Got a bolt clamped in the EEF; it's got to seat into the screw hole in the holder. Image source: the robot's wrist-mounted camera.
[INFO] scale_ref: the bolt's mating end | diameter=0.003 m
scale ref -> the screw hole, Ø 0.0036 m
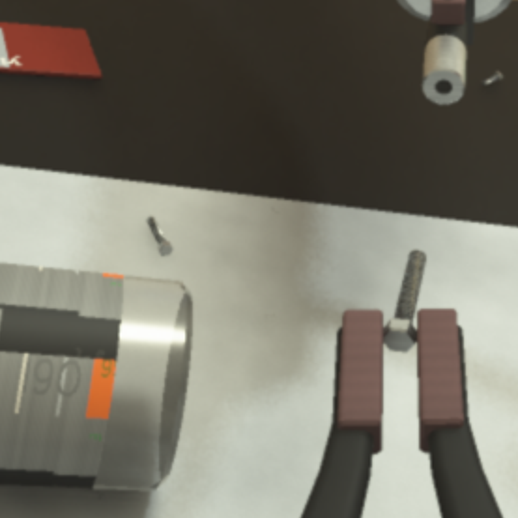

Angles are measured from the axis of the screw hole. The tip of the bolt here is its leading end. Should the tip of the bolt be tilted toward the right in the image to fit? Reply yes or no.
no
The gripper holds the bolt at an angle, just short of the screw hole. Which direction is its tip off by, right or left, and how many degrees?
Right, 6 degrees
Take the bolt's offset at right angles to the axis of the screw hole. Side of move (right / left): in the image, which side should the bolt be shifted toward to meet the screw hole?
Right
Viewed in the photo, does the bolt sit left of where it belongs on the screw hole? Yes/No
Yes
